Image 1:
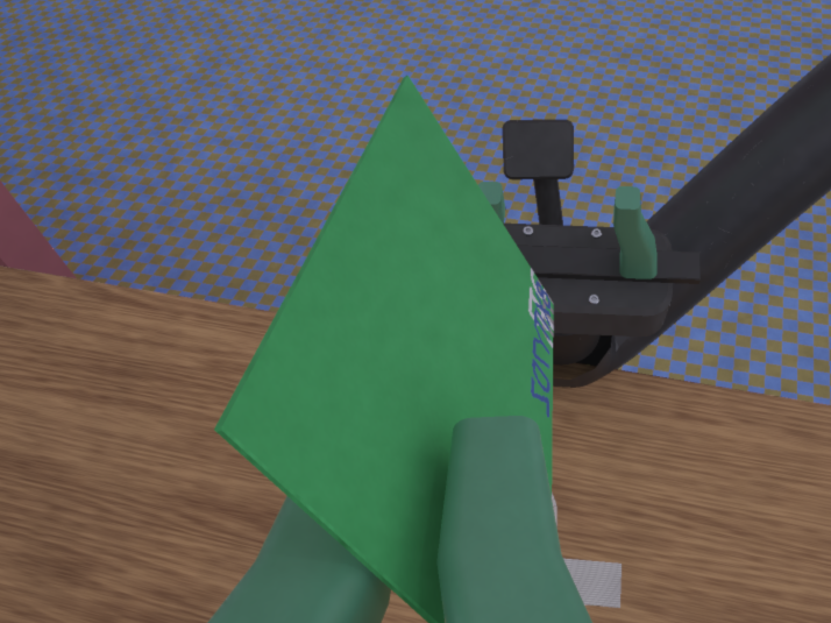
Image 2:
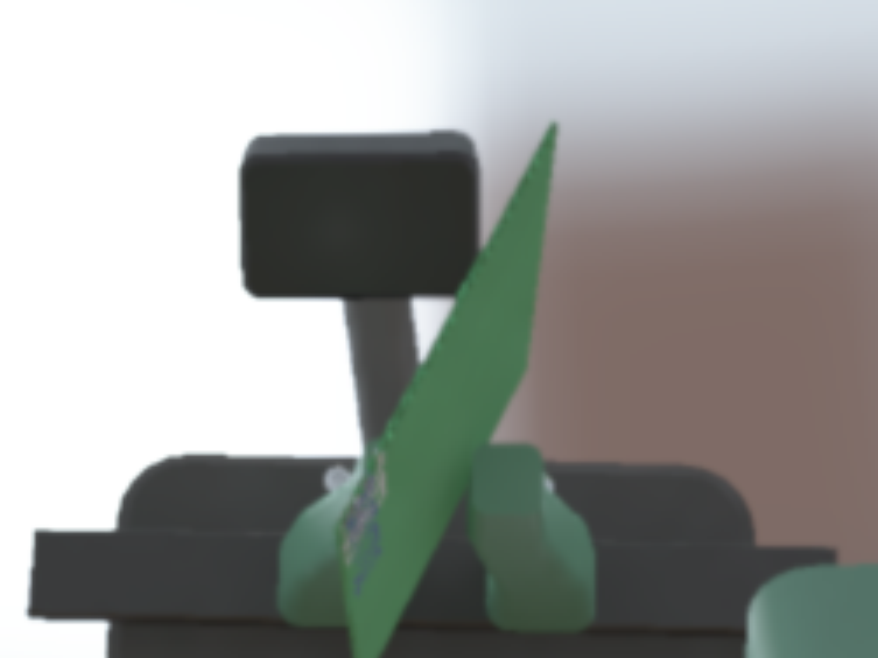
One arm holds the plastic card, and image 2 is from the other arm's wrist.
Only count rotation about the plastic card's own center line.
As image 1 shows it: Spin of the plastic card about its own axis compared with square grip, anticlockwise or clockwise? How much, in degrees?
anticlockwise, 26 deg
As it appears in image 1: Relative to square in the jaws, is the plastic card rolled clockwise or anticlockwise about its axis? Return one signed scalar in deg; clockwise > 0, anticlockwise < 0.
-26
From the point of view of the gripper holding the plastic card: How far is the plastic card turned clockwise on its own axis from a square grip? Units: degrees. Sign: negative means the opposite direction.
-26
